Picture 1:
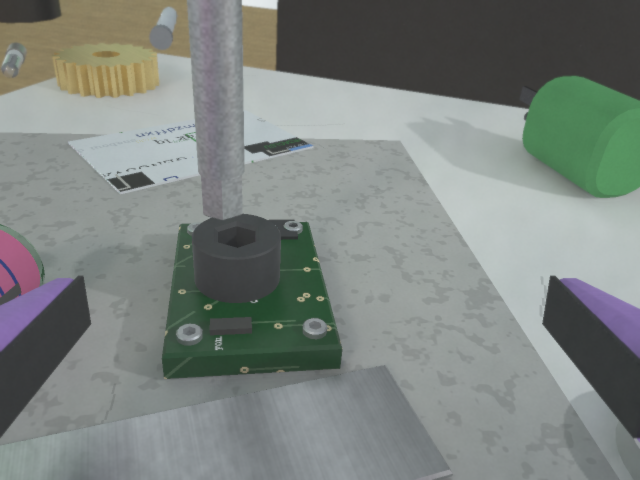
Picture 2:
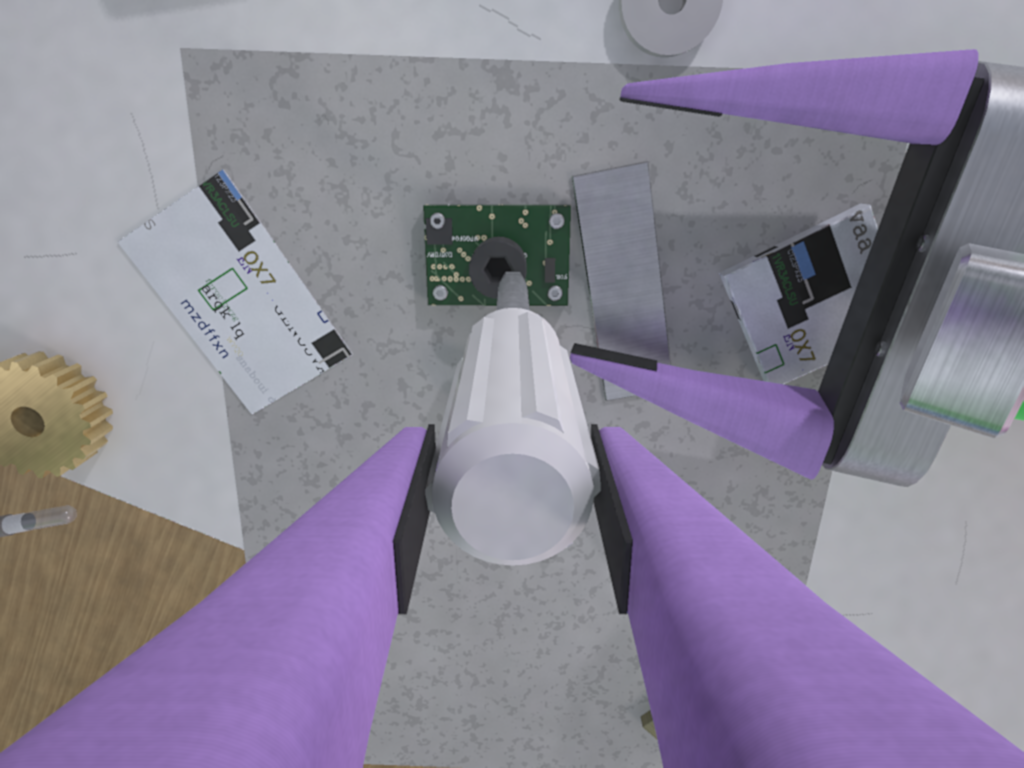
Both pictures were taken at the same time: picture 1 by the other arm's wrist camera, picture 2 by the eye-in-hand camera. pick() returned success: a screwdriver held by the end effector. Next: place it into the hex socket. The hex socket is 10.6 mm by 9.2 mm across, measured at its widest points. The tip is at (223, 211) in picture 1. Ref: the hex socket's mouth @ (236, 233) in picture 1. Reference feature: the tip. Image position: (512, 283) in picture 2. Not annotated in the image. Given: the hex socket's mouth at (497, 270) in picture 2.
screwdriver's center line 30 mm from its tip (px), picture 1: (217, 76)
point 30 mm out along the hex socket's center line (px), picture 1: (235, 113)
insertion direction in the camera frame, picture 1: [-0.06, 0.85, 0.53]
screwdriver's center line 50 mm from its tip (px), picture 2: (512, 317)
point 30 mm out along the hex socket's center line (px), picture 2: (494, 285)
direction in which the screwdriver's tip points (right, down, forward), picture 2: [0.00, -0.35, 0.94]
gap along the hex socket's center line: 9.5 mm
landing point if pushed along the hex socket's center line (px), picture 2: (513, 278)
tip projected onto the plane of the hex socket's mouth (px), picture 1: (224, 246)
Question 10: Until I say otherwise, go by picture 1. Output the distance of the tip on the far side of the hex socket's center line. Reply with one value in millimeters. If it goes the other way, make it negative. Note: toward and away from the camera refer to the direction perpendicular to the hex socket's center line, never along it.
-5.8
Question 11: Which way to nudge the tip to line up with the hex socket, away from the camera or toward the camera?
away
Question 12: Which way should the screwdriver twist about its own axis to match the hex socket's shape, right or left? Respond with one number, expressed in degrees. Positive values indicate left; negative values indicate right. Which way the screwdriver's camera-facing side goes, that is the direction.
0.0
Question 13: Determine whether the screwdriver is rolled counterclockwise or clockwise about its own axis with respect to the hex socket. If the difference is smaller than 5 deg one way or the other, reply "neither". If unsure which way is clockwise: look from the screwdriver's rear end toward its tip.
neither
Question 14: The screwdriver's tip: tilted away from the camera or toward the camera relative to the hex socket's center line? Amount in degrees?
away, 0.8 deg
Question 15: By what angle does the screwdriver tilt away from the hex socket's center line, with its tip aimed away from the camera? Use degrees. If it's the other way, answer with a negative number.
0.8
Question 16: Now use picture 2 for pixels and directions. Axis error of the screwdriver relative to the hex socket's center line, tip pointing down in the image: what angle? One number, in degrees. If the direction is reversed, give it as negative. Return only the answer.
-0.5
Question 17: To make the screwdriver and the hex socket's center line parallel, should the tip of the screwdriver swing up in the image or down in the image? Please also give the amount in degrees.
down, 0.5 deg
